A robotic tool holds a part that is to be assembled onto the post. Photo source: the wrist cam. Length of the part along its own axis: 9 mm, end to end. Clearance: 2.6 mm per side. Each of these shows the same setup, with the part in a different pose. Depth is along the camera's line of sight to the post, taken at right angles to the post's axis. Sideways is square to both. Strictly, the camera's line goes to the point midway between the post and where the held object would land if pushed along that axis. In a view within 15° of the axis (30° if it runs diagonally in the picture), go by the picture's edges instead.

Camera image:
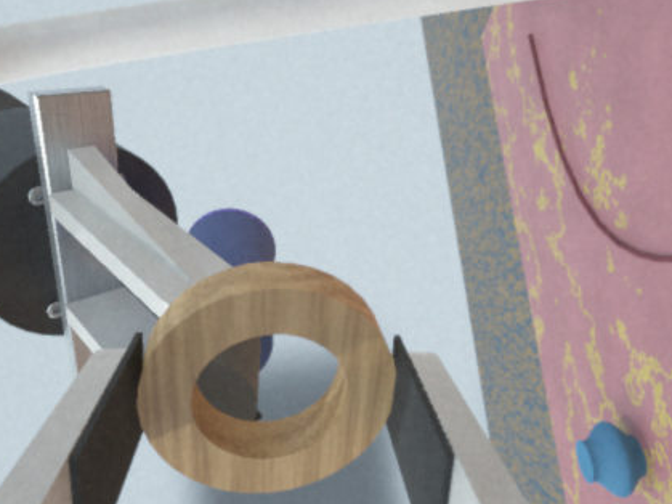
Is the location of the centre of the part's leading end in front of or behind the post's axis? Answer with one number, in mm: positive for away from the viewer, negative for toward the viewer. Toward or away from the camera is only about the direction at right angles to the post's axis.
-12.4

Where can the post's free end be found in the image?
x=203, y=406

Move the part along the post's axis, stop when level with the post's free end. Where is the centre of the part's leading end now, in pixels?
x=267, y=355

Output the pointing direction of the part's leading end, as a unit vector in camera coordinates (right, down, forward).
[-0.16, -0.42, 0.89]

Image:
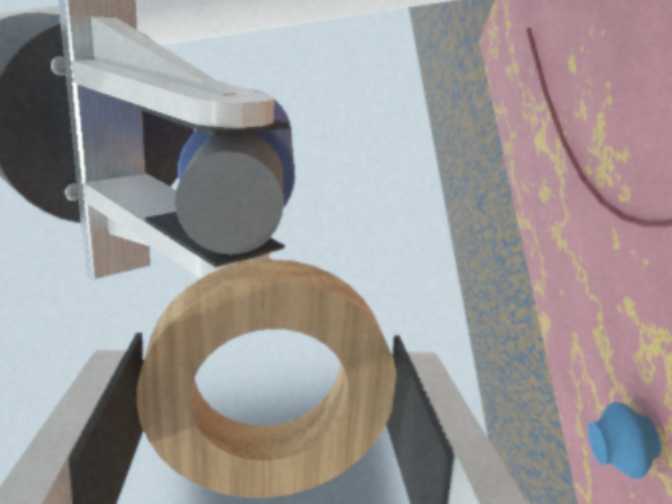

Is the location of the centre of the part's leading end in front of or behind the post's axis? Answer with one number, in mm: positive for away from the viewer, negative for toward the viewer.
22.7

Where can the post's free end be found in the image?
x=229, y=204

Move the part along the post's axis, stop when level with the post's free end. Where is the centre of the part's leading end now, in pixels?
x=269, y=318

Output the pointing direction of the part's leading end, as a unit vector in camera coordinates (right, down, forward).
[-0.14, -0.36, 0.92]

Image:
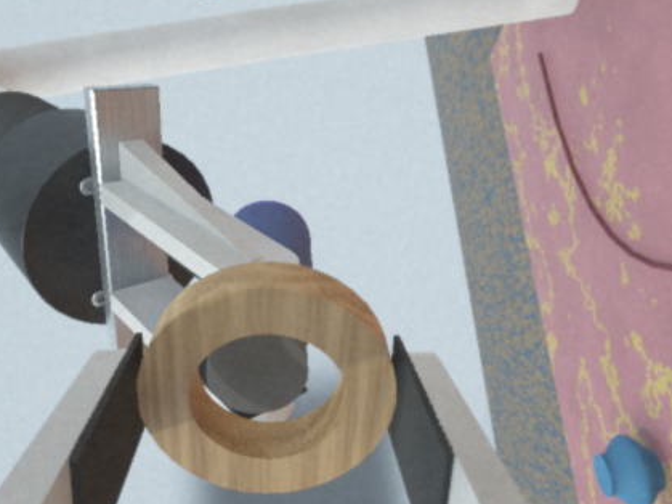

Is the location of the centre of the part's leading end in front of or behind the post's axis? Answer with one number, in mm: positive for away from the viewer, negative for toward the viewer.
-8.5

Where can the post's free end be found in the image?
x=257, y=372

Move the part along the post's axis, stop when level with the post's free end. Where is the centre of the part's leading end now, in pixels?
x=271, y=335

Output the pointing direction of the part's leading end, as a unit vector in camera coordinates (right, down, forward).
[-0.04, -0.41, 0.91]

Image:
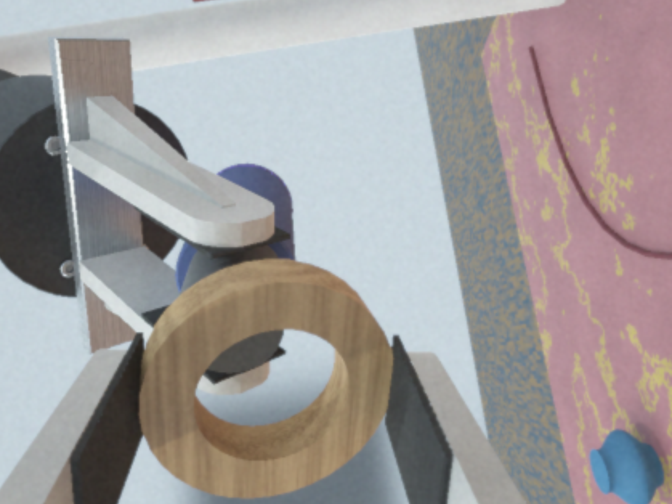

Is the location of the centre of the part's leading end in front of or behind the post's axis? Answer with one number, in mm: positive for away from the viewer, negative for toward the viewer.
4.2

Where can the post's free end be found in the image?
x=228, y=325

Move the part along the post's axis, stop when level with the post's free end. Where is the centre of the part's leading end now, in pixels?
x=265, y=349

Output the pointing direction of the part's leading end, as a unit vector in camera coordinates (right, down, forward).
[-0.26, -0.37, 0.89]

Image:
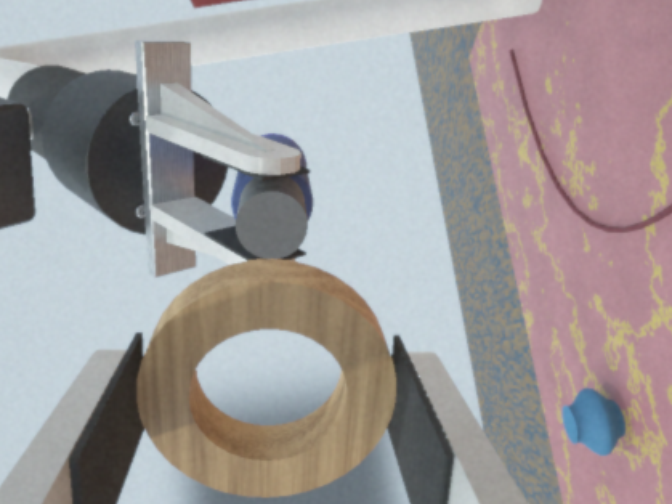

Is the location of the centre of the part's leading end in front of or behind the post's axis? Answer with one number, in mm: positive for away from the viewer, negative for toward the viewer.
2.3

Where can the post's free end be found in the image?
x=271, y=226

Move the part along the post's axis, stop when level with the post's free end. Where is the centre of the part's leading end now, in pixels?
x=272, y=234

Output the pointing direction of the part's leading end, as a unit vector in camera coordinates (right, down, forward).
[-0.07, -0.36, 0.93]

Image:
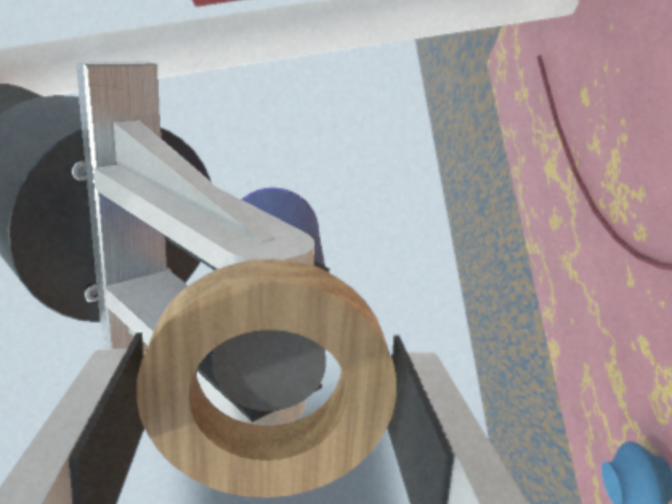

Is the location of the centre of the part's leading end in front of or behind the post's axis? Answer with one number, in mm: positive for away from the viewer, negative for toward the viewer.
0.0

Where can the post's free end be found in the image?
x=269, y=364

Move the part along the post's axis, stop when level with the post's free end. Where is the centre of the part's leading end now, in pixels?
x=269, y=364

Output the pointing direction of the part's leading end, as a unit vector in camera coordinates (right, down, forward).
[-0.07, -0.36, 0.93]

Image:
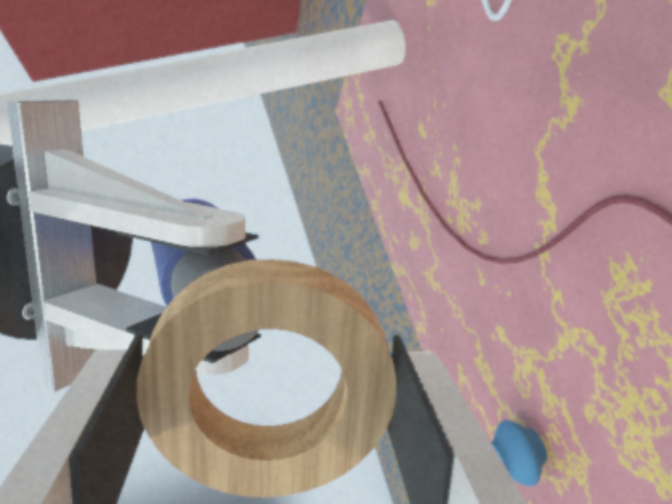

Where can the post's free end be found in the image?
x=224, y=309

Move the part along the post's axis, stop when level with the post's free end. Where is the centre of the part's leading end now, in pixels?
x=236, y=303

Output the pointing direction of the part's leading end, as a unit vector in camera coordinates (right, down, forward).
[-0.07, -0.36, 0.93]

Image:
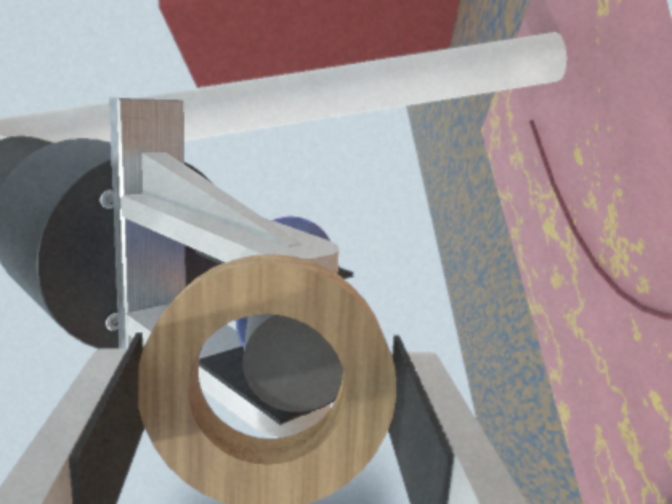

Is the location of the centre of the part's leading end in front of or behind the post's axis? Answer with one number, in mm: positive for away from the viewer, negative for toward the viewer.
0.1

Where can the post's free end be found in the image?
x=298, y=361

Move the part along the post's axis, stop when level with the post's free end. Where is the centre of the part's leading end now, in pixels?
x=271, y=363

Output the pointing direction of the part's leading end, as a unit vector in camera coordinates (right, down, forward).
[-0.02, -0.13, 0.99]
